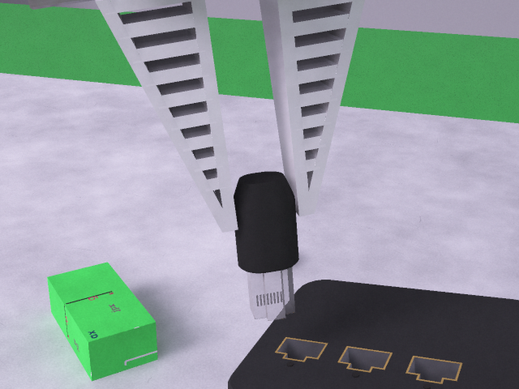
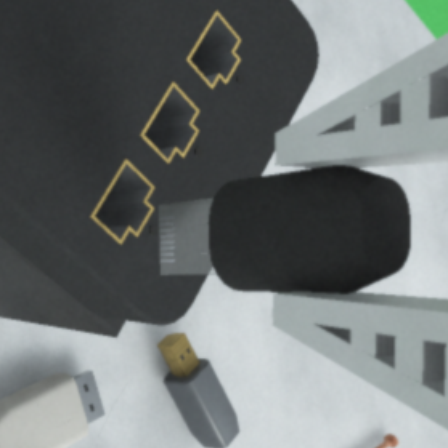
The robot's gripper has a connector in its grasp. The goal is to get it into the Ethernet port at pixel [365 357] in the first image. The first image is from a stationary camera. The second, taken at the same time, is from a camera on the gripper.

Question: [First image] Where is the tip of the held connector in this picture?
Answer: (272, 311)
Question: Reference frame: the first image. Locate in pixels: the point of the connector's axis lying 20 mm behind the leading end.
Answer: (267, 246)
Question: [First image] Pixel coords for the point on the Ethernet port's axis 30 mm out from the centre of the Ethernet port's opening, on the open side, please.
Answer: (358, 261)
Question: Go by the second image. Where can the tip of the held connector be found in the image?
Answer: (174, 239)
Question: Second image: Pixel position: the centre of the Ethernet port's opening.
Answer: (170, 122)
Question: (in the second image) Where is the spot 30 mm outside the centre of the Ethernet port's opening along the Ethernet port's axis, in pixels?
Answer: (297, 96)
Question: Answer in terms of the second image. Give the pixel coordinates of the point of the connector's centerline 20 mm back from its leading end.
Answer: (264, 234)
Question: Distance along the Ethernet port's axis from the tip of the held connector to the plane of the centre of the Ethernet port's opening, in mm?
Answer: 13.9 mm
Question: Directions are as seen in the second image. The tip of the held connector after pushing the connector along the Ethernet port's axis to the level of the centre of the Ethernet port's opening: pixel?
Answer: (123, 240)
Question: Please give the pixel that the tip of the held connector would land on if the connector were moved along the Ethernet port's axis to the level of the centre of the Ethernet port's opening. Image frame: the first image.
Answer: (277, 353)
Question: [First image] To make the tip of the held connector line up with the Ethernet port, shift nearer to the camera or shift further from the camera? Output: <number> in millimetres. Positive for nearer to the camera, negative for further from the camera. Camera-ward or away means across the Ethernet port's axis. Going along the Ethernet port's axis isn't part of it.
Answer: 5.9
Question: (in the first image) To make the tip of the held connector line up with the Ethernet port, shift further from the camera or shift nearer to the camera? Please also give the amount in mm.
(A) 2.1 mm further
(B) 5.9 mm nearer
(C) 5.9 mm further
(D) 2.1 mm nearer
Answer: B
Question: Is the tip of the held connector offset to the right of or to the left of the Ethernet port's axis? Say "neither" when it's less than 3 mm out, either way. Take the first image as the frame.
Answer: left
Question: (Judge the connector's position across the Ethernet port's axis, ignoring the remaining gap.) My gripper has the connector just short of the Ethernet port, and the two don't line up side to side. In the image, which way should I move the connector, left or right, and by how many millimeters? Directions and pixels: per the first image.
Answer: Right, 24.5 mm
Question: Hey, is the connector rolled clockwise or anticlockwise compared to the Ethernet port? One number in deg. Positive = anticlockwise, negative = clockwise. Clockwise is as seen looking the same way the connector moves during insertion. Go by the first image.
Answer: 36
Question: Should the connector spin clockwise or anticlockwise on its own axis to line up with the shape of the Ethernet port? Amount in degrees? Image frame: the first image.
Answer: 36 degrees clockwise
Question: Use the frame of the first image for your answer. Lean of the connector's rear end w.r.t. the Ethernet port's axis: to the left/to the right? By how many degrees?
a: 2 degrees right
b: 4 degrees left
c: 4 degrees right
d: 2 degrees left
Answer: a
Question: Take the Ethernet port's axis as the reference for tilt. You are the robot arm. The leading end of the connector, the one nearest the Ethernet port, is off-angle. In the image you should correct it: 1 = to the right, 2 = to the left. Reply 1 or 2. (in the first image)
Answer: 1
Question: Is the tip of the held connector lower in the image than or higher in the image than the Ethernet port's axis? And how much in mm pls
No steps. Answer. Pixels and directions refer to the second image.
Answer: 20.9 mm lower
